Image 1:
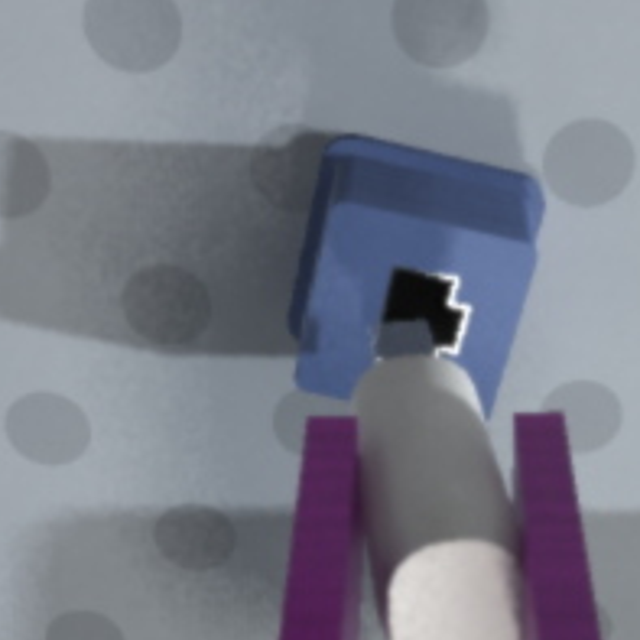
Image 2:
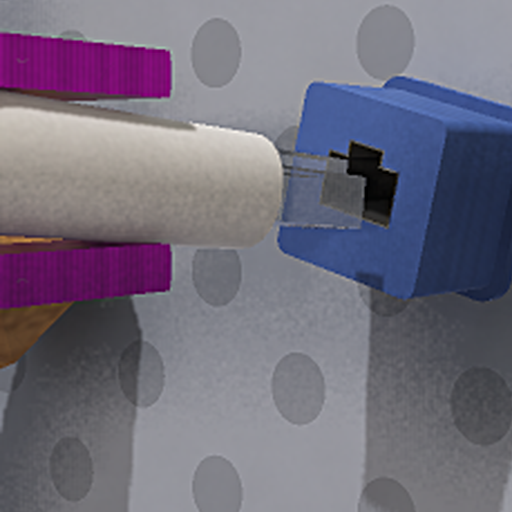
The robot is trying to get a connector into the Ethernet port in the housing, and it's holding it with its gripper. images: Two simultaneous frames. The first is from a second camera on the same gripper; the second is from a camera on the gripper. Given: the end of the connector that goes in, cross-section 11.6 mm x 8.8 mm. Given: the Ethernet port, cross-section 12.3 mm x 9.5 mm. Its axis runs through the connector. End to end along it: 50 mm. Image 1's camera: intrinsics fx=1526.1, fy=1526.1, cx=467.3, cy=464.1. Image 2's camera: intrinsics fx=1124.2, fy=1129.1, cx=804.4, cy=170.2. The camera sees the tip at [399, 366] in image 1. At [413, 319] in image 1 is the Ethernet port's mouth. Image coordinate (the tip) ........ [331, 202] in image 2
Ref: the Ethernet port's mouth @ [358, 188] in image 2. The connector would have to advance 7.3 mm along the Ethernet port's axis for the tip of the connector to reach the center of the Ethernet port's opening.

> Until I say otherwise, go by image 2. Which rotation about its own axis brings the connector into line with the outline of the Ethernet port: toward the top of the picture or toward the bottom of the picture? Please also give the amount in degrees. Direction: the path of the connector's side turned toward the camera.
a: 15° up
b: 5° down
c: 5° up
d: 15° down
d
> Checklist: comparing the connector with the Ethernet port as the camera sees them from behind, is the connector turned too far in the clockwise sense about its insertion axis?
No
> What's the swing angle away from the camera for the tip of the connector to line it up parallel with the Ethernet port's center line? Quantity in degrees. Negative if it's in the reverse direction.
1
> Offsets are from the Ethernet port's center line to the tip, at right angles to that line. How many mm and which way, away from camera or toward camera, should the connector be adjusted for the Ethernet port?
2.5 mm away from the camera.
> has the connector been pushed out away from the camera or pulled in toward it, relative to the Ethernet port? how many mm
pulled in toward the camera, 2.5 mm
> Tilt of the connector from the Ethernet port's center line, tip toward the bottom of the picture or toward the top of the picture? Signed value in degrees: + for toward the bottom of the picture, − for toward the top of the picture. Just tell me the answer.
7
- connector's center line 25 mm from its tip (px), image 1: [424, 473]
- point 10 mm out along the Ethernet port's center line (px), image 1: [413, 357]
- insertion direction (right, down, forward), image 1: [-0.03, -0.52, 0.86]
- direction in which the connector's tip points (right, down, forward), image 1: [-0.14, -0.49, 0.86]
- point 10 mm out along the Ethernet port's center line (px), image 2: [300, 189]
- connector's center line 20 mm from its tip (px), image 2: [193, 186]
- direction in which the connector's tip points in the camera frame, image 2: [0.40, 0.11, 0.91]
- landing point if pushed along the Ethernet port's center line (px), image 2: [372, 201]
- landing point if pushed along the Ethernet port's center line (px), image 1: [399, 338]
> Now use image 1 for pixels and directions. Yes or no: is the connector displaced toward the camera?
No
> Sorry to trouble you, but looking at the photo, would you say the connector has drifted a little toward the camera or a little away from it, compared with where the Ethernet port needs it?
away
